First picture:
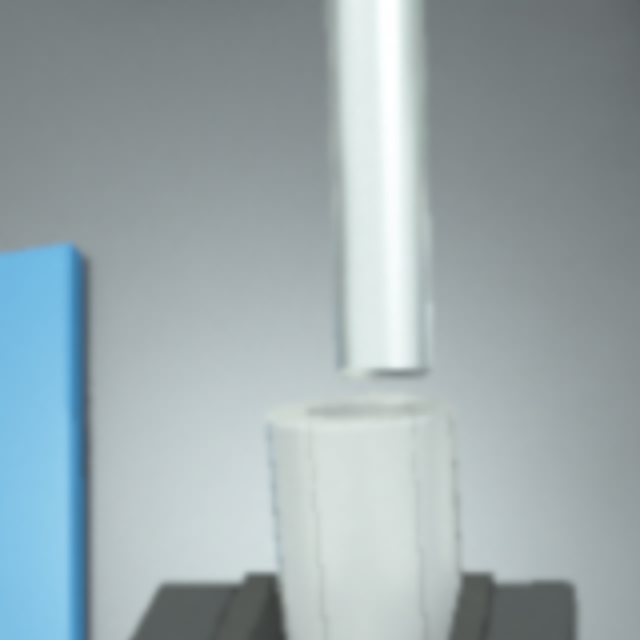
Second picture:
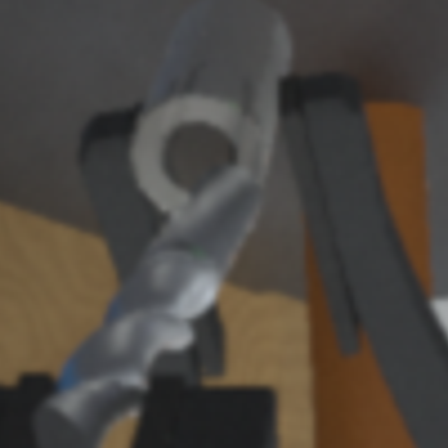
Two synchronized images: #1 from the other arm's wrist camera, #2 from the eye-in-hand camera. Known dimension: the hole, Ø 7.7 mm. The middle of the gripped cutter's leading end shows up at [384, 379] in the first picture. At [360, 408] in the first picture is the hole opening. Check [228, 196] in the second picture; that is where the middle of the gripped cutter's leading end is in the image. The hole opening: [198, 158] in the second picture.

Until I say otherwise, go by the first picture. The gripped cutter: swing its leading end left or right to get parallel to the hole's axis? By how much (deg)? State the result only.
2 degrees right
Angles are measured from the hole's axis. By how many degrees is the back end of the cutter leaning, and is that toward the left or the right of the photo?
2°, toward the right.
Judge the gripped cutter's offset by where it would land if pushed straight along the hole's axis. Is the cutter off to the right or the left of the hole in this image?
The right
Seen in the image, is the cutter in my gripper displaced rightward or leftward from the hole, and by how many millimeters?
Rightward, 1.9 mm
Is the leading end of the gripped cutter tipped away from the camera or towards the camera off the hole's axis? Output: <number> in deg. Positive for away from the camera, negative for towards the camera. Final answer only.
-10
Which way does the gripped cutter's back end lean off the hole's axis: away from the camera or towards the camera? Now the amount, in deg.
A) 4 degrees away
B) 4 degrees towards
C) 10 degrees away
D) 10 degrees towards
C
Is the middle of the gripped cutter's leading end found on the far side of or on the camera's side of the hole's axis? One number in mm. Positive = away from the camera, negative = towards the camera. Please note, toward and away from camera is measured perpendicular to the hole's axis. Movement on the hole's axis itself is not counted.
-4.0
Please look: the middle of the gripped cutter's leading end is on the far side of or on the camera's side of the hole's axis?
Camera's side
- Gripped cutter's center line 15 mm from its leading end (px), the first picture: [379, 167]
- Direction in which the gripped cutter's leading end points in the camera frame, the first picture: [0.01, 1.00, 0.06]
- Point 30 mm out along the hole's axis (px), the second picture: [160, 282]
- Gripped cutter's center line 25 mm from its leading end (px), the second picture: [192, 253]
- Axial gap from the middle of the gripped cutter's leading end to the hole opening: 2.6 mm
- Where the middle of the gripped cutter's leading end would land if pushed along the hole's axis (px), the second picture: [231, 186]
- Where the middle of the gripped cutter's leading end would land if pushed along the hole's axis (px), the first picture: [386, 415]
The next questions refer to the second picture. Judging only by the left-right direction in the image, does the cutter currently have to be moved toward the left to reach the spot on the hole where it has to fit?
Yes
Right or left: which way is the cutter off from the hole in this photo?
It's off to the right.
